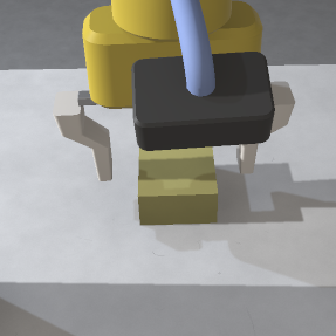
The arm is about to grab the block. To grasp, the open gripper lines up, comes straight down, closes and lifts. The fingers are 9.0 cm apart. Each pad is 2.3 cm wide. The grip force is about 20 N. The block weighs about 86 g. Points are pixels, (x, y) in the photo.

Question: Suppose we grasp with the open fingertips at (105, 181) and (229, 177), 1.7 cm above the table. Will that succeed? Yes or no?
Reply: Yes
